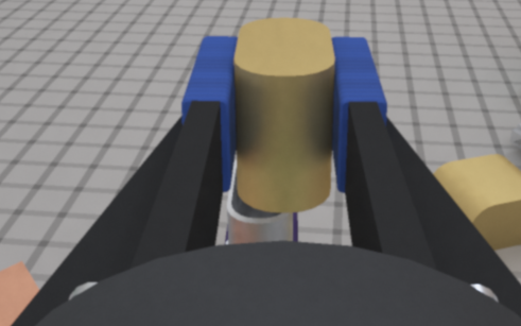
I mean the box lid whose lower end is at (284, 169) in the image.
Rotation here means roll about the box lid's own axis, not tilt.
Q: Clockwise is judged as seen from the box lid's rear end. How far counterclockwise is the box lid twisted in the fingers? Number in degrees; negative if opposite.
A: 0
